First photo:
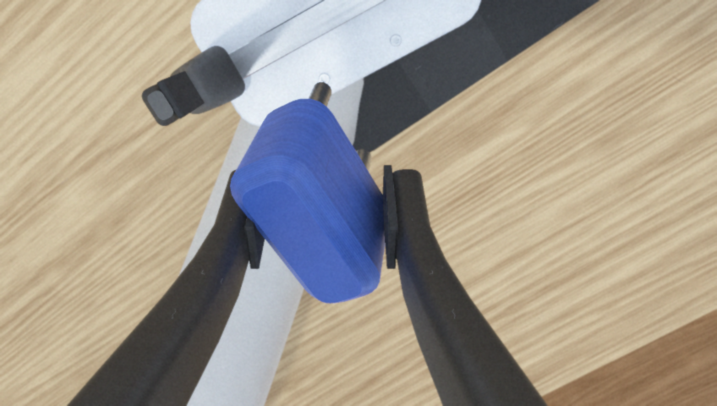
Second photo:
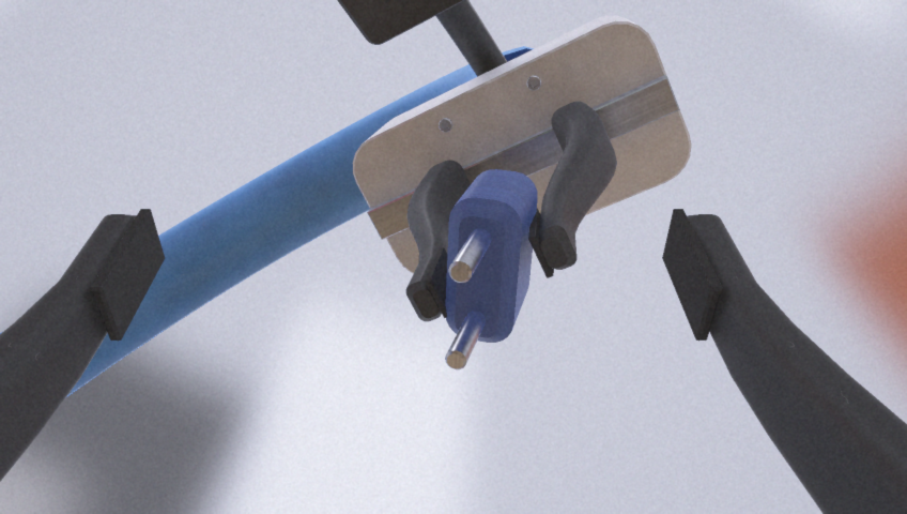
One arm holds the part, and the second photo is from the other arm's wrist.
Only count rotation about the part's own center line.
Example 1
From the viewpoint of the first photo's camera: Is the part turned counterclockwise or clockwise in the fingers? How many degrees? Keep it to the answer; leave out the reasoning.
counterclockwise, 29.3 deg

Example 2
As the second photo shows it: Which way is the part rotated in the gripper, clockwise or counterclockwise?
clockwise
